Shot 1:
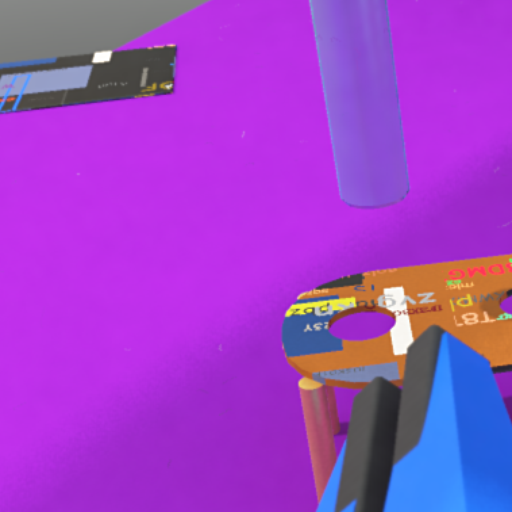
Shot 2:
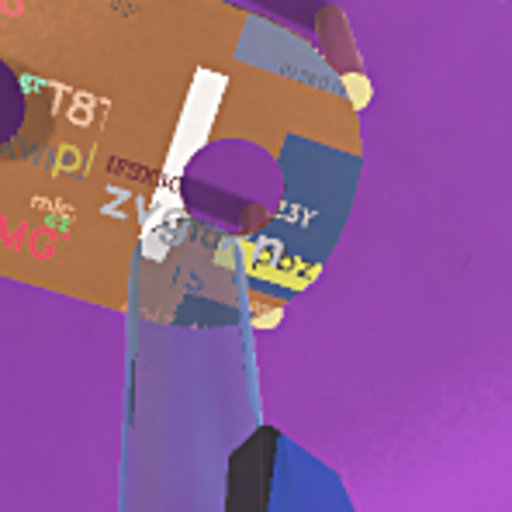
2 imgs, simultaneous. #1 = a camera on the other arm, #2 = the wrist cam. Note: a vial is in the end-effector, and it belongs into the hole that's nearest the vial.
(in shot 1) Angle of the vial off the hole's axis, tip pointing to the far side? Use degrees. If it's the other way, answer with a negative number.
0
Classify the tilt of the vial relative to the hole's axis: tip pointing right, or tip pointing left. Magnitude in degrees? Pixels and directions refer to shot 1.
right, 1 degree
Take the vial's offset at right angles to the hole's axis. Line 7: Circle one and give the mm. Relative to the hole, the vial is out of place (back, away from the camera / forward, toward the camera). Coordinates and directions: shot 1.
Back, away from the camera, 1.5 mm
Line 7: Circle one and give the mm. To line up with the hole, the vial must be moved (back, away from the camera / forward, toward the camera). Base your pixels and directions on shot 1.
Forward, toward the camera, 1.5 mm
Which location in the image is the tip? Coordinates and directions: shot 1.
(375,196)
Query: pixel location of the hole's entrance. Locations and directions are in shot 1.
(362,322)
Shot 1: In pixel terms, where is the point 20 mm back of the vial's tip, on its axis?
(361,96)
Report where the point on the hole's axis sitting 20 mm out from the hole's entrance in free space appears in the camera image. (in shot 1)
(350,233)
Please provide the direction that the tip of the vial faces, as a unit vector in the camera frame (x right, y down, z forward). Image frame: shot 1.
[0.07, 0.87, 0.48]
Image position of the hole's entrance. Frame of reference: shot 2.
(232,188)
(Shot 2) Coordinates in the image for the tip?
(187,268)
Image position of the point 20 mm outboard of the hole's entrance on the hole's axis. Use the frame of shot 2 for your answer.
(235,248)
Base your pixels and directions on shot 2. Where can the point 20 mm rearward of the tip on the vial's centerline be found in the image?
(190,349)
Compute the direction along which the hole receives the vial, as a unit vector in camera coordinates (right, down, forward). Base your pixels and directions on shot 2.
[-0.07, -0.51, 0.86]
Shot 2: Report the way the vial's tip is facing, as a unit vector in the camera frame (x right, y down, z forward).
[-0.09, -0.52, 0.85]
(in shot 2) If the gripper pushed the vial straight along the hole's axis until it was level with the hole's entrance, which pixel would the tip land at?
(188,185)
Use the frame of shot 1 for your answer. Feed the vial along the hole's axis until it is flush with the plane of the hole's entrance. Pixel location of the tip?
(389,315)
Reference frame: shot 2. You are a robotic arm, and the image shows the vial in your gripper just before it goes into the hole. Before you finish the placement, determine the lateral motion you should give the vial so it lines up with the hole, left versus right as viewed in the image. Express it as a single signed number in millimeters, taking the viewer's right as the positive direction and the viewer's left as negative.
+5.8 mm
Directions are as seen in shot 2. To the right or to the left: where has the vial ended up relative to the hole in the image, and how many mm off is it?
To the left, 5.8 mm
